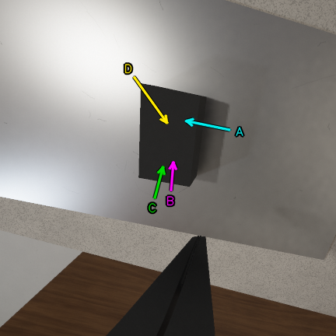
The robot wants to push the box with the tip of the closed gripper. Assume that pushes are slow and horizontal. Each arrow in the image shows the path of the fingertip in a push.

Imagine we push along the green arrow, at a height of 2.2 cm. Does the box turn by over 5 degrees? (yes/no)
no
